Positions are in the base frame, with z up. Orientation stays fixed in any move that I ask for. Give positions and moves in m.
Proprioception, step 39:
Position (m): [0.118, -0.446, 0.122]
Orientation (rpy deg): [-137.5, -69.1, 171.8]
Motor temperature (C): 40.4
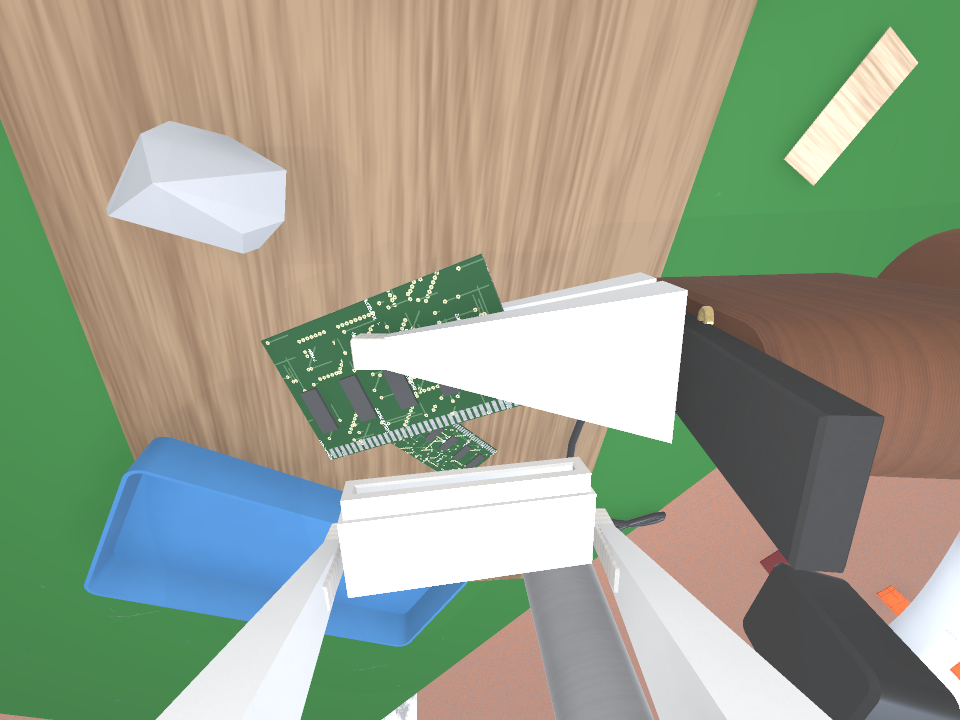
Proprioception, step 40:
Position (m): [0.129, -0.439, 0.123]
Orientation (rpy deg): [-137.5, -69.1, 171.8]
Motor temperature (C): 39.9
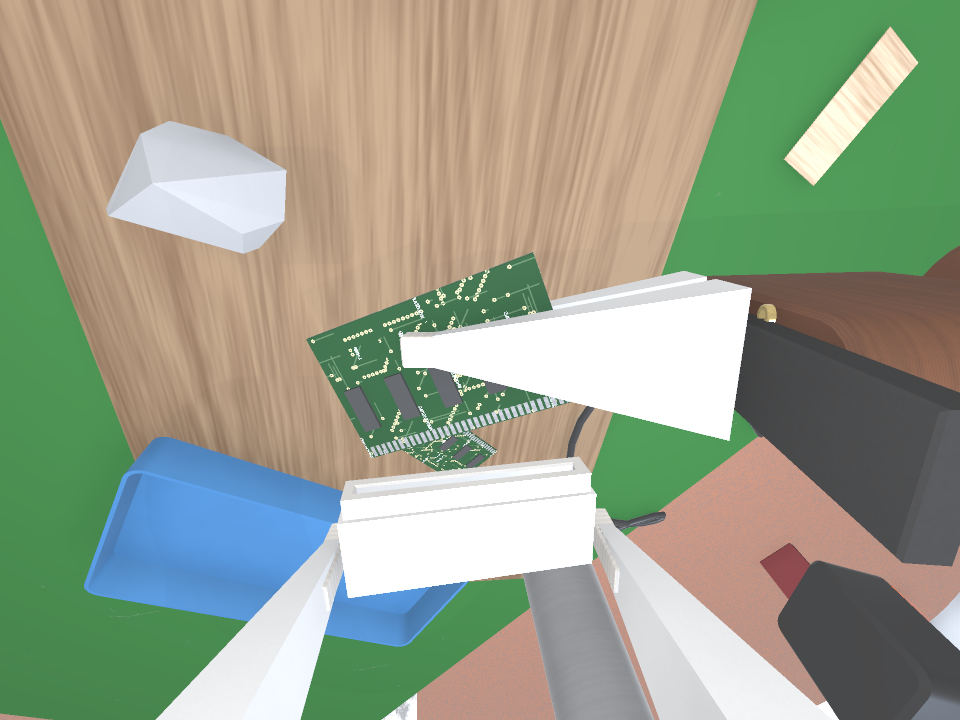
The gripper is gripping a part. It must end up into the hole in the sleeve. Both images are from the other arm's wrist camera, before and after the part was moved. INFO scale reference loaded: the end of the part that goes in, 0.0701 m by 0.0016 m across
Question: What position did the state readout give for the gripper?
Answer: [0.129, -0.439, 0.123]
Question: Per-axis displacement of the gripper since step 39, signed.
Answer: [0.011, 0.007, 0.001]
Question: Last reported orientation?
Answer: [-137.5, -69.1, 171.8]
